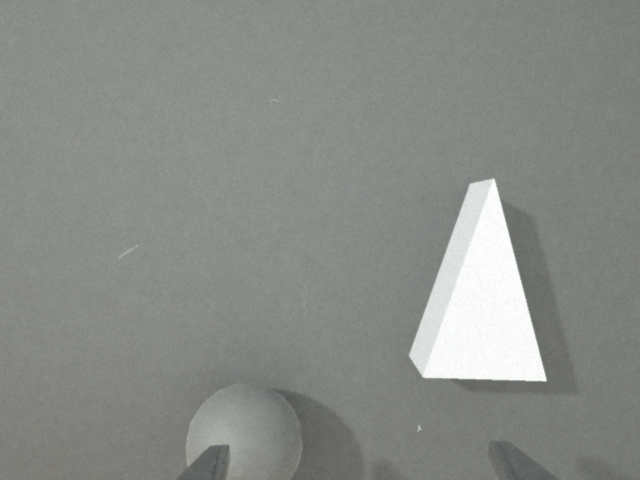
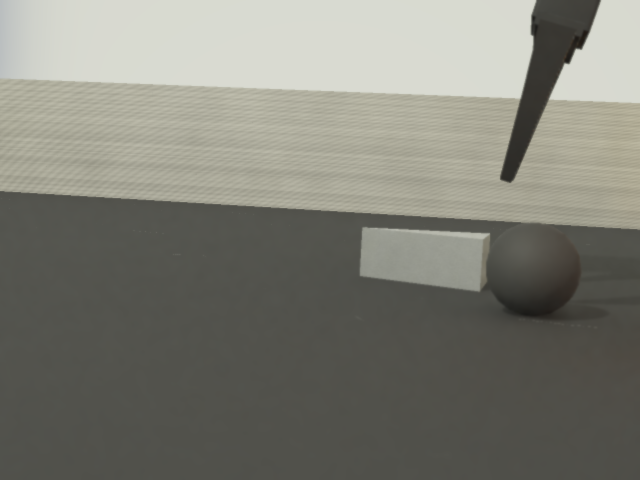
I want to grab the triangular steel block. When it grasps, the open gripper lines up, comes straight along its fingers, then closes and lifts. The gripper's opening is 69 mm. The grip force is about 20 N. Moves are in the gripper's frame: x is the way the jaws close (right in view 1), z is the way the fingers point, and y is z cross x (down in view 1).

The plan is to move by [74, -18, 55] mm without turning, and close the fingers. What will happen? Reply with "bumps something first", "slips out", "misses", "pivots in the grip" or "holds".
bumps something first

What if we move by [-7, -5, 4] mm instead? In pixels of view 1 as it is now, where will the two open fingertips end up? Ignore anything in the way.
[206, 427] and [460, 423]

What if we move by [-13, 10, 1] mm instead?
[184, 479] and [435, 475]

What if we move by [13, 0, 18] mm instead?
[283, 408] and [511, 405]

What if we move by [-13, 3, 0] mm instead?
[182, 460] and [438, 456]

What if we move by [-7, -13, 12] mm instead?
[209, 383] and [453, 380]
